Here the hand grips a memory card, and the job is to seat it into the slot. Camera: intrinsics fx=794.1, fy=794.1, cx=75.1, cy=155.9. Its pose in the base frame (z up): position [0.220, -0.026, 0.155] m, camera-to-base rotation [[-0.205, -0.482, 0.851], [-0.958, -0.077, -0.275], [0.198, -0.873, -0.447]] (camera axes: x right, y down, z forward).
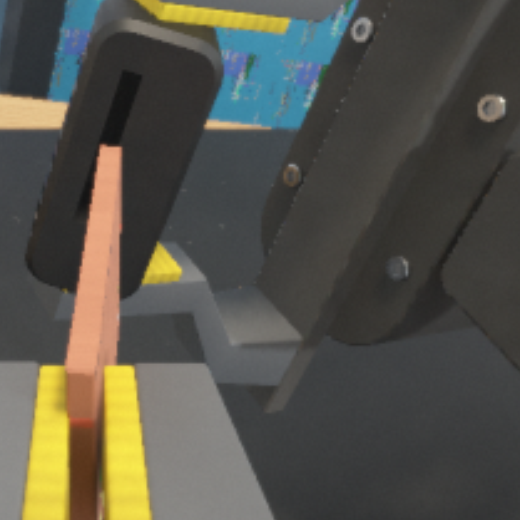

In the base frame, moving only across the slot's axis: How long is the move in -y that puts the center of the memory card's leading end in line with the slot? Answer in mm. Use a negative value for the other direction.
-1.4
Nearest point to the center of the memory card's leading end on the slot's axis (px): [94, 250]

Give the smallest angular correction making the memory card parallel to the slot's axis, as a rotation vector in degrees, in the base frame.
[1, 3, 1]

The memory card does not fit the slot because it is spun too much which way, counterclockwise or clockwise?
counterclockwise

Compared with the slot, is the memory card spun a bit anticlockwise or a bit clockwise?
anticlockwise
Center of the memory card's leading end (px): [110, 241]

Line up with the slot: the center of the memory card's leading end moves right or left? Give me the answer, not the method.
Left

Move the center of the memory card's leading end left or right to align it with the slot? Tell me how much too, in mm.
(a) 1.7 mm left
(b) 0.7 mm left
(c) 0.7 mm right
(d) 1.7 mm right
a

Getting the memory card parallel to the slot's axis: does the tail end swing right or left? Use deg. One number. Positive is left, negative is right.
-1
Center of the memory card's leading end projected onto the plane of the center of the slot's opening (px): [118, 143]
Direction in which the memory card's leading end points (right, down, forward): [0.10, -0.49, 0.86]

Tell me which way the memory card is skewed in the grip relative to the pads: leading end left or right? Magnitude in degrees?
Right, 5°
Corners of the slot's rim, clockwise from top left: [123, 69], [143, 75], [90, 226], [72, 221]

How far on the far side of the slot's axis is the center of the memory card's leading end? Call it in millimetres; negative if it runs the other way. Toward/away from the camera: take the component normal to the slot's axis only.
-1.5

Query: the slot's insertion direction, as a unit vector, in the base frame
[0.96, -0.29, 0.02]

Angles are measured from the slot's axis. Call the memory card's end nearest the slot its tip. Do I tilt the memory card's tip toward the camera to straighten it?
No.

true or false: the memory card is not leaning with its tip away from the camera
true
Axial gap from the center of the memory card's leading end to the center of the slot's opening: 24.3 mm
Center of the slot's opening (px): [105, 152]
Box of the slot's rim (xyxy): [72, 69, 143, 226]
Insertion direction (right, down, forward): [0.09, -0.45, 0.89]
